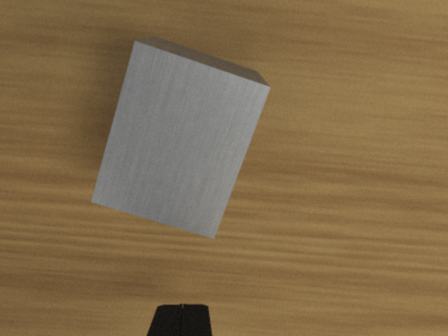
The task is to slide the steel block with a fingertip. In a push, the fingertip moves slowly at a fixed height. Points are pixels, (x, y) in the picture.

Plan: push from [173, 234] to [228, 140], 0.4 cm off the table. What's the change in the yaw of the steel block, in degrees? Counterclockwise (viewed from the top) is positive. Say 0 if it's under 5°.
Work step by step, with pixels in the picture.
In the picture, it goes mostly up.
The center of mass is at [182, 130]. Projected to the push's height, it's at [185, 120].
The push's line passes right of the center of mass.
Pushing up, right of the center of mass, turns it counterclockwise.
Answer: 32
